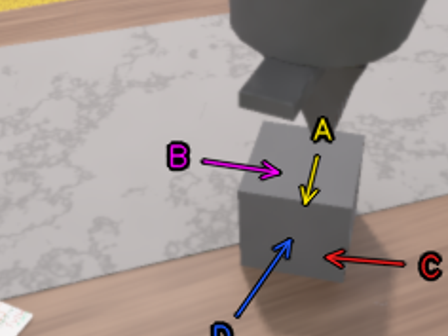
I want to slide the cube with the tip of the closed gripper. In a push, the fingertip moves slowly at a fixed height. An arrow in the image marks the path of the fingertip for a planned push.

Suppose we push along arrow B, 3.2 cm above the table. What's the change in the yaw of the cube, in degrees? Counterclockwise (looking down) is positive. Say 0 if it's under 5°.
-13

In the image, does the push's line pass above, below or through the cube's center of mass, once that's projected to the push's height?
Above it
